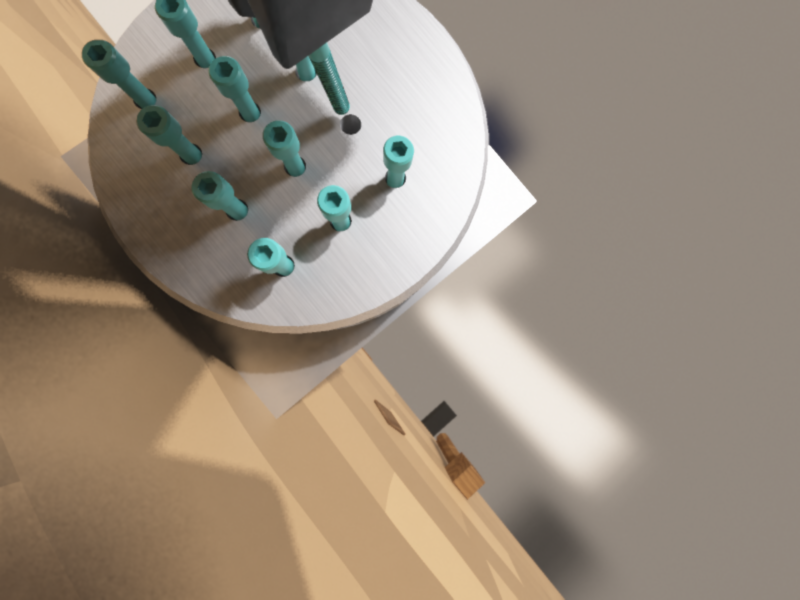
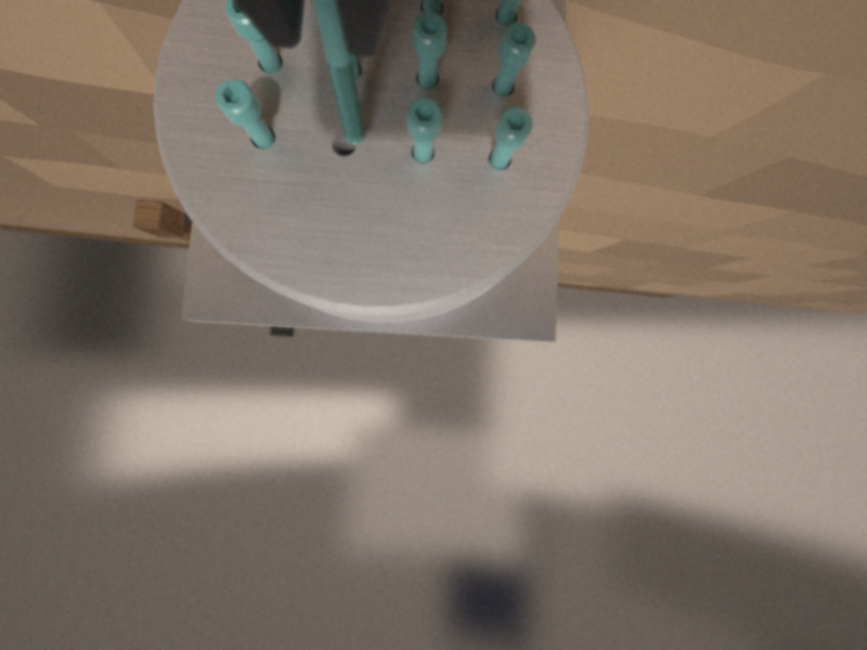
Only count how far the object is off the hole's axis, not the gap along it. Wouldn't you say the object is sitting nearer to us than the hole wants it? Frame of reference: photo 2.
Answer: Yes
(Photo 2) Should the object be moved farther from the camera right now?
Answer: Yes
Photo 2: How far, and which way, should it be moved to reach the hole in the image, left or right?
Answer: 2.5 mm left
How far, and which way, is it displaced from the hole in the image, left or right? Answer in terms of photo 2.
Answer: 2.5 mm right
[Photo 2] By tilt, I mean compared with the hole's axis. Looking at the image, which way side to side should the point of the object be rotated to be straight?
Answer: Right
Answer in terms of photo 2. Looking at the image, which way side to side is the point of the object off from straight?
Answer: Left
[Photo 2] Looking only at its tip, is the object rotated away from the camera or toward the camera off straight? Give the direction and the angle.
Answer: Toward the camera, 8°
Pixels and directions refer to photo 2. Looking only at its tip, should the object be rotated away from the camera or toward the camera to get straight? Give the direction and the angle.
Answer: Away from the camera, 8°
